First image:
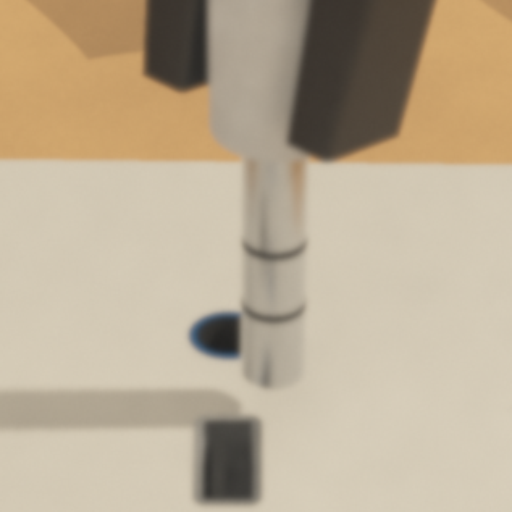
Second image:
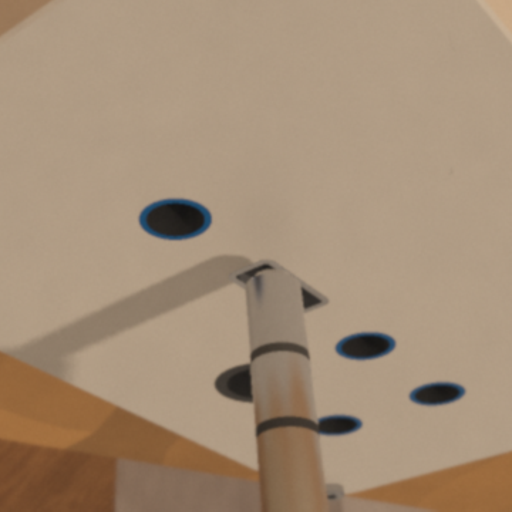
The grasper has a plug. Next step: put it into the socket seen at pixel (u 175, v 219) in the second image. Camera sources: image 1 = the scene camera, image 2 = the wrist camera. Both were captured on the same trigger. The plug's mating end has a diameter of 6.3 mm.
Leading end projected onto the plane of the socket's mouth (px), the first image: (272, 407)
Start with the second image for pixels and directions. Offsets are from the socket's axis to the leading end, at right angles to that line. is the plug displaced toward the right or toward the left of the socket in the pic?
toward the right
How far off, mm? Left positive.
-10.7 mm
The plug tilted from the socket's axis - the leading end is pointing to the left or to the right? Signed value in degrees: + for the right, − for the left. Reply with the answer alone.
0
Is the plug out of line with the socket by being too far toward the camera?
No
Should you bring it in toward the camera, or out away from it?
In toward the camera
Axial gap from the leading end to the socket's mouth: 0.0039 m
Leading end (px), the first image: (273, 376)
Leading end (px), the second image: (271, 279)
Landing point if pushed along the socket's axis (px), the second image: (268, 249)
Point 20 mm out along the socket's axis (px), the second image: (176, 399)
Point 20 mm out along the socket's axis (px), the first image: (229, 174)
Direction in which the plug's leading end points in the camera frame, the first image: [-0.07, 0.79, 0.60]
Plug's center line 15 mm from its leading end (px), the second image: (285, 413)
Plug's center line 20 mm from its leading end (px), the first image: (274, 212)
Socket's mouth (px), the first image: (229, 335)
